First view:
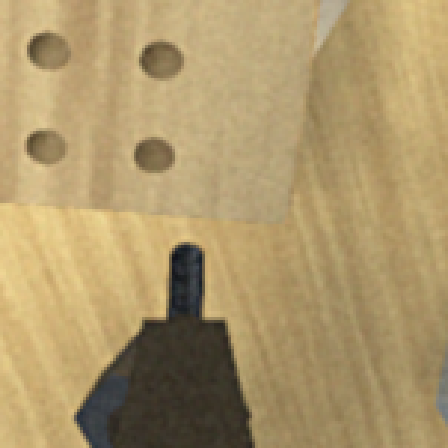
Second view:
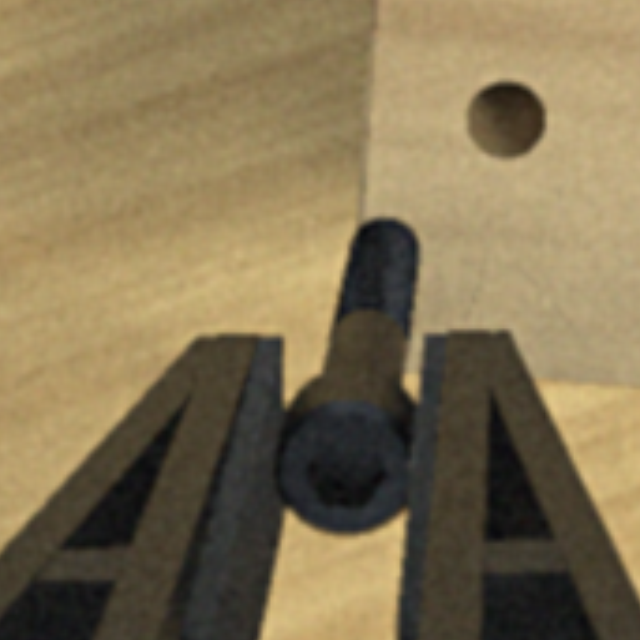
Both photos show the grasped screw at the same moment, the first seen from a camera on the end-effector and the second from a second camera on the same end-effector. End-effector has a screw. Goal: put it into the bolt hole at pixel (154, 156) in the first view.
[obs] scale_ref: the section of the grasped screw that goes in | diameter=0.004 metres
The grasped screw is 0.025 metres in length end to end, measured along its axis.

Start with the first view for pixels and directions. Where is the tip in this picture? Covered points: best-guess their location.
(187,255)

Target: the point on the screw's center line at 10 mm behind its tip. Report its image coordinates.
(185,313)

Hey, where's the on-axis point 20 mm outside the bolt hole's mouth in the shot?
(147,264)

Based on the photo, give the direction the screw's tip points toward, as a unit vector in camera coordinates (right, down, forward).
[0.02, -0.66, 0.75]

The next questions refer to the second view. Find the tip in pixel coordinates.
(385,249)

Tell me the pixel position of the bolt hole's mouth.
(506,120)

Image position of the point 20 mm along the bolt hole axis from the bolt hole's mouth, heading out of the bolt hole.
(501,250)

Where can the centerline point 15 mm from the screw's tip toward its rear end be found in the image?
(363,371)

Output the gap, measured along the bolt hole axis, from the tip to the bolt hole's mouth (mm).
10

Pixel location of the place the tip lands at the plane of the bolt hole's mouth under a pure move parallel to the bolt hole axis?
(396,185)

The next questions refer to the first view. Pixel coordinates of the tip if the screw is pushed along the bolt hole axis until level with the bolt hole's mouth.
(189,203)

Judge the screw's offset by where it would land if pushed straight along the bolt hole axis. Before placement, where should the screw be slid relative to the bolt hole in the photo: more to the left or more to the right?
It should be slid more to the left.

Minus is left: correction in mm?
-4 mm

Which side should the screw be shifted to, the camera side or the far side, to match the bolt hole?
The camera side, 6 mm.

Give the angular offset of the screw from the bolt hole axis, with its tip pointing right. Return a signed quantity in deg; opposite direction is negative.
0.0

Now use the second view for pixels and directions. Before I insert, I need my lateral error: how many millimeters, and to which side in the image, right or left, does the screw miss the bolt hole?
6 mm, left

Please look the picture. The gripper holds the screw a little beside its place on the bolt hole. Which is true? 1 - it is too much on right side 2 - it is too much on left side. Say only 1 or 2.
2
